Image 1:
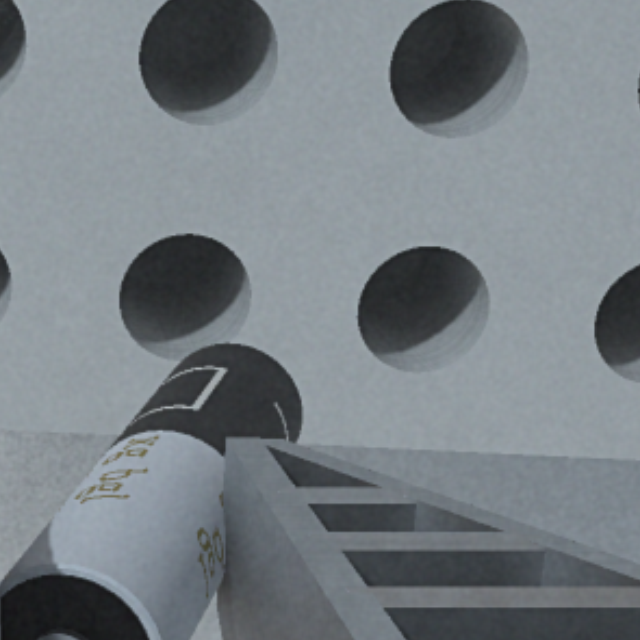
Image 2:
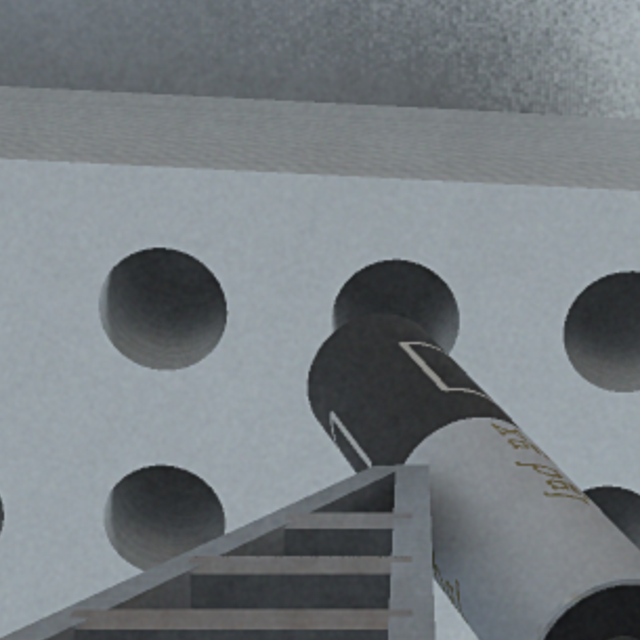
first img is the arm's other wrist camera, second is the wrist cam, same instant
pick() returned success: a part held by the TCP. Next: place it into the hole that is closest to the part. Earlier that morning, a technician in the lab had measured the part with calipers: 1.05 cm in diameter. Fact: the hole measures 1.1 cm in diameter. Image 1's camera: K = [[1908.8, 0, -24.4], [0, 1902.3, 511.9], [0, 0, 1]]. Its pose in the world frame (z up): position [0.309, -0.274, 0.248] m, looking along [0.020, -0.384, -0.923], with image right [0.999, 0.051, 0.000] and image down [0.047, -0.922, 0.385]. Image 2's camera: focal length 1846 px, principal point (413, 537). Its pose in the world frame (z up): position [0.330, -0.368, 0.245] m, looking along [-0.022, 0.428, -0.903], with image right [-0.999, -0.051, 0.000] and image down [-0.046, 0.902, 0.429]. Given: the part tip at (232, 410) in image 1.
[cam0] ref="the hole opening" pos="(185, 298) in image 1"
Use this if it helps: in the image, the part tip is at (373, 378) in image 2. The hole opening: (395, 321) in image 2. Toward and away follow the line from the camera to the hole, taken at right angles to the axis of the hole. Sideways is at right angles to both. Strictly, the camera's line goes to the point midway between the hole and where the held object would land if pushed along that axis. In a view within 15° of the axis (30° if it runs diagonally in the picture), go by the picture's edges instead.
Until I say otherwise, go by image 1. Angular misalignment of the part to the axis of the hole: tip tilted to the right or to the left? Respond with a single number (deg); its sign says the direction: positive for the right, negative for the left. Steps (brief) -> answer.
Tip at (232, 410)
30 mm back along its center line: (131, 560)
If it were straight, that would be at (295, 581)
The difference has a component of 146.9 px to the left
At about 17.0 px/mm, that's 146.9 / 17.0 = 8.6 mm
Its rear end leans asin(8.6 / 30) = 17° that way, so its tip points to the right
Final answer: 17
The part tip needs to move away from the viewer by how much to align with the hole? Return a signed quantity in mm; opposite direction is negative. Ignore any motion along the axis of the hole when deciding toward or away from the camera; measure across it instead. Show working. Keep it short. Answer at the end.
Image 1: tip at (232, 410), hole at (185, 298)
Image 2: tip at (373, 378), hole at (395, 321)
Let g be the gap along the axis, d the offset away from image 1's camera, and s the offset to the right in image 1
s ≈ 0.4 mm
In image 1 it looks 8.9 mm out along the axis: 0.3 g + 0.95 d = 8.9
In image 2 it looks 4.3 mm out along the axis: 0.32 g - 0.87 d + 0.37 s = 4.3
Solving: g = 20.7 mm, d = 2.8 mm
Final answer: -2.8
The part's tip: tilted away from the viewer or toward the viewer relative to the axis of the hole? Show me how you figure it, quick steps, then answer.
Tip at (232, 410)
30 mm back along its center line: (131, 560)
If it were straight, that would be at (295, 581)
The difference has a component of 62.5 px toward the viewer
At about 15.3 px/mm, that's 62.5 / 15.3 = 4.1 mm
Its rear end leans asin(4.1 / 30) = 8° that way, so its tip points away from the viewer
Final answer: away
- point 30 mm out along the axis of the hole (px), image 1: (229, 421)
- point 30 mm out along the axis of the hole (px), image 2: (392, 458)
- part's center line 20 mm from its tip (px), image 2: (464, 486)
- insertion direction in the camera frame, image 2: [0.00, -0.43, 0.90]
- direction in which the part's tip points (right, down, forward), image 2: [-0.32, -0.43, 0.85]
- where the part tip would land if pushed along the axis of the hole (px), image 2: (378, 292)
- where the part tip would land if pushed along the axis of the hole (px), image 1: (201, 327)
